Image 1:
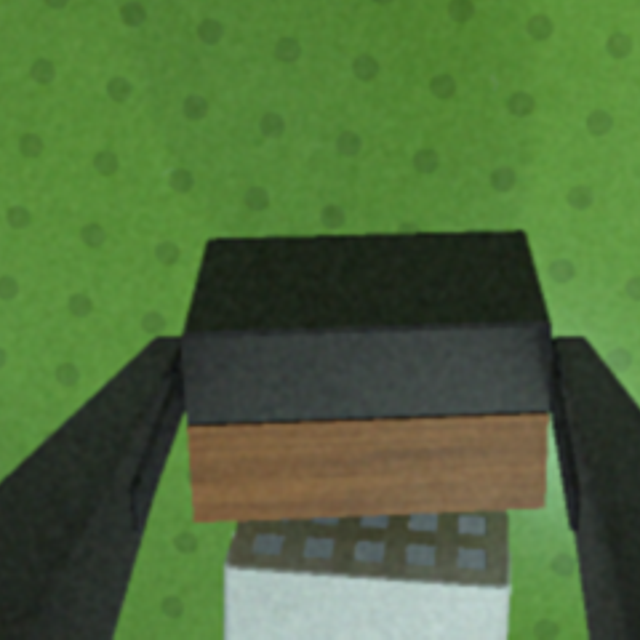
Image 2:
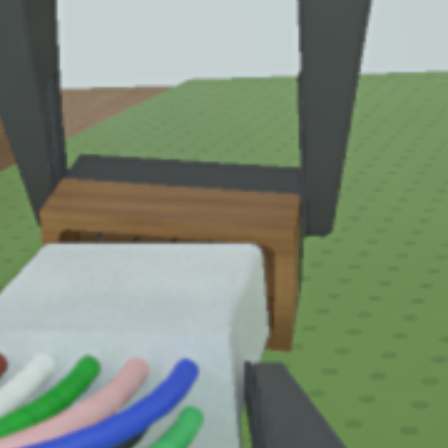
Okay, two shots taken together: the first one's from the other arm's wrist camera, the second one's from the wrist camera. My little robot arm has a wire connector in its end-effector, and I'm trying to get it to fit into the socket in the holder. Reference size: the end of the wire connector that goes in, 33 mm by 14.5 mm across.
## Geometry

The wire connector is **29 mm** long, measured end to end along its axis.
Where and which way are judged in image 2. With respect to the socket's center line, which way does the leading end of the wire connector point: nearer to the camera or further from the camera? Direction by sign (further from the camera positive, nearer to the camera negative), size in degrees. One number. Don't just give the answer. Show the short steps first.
Leading end at [153, 290]
20 mm back along its center line: [113, 354]
If it were straight, that would be at [121, 368]
The difference has a component of 9.1 px nearer to the camera
At about 6.49 px/mm, that's 9.1 / 6.49 = 1.4 mm
Its tail end leans asin(1.4 / 20) = 4° that way, so its leading end points further from the camera
=> +4

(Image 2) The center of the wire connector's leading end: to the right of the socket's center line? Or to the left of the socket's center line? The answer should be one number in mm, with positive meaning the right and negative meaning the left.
-1.1

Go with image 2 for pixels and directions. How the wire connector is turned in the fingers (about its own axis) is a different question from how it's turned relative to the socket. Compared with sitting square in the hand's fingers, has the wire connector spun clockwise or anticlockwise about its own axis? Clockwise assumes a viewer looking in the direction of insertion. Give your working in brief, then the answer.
Across its leading end, its midline runs from [47, 288] to [265, 292]
Square in the fingers, that would run from [46, 279] to [266, 301]
So it's rolled about 5° anticlockwise
=> anticlockwise

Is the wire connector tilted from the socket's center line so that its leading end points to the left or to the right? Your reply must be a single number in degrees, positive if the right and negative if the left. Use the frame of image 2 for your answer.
+4

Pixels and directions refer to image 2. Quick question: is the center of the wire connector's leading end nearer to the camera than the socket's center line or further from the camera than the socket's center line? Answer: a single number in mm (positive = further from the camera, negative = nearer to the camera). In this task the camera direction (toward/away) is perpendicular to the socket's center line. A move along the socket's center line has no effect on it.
-3.3

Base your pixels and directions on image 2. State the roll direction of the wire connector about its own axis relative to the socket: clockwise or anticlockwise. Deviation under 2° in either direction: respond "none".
anticlockwise

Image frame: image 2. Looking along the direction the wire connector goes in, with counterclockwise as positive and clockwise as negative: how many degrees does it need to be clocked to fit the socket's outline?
-6°
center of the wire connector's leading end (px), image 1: [372, 534]
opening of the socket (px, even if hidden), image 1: [370, 452]
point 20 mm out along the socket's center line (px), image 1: [372, 585]
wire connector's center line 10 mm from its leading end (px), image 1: [369, 607]
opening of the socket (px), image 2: [164, 281]
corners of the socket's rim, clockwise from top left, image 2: [57, 228], [275, 245], [273, 335], [62, 314]
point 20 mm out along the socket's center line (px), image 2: [136, 353]
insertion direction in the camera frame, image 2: [0.23, -0.32, 0.92]
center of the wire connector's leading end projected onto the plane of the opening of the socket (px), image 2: [164, 261]
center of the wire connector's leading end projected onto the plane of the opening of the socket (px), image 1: [371, 472]
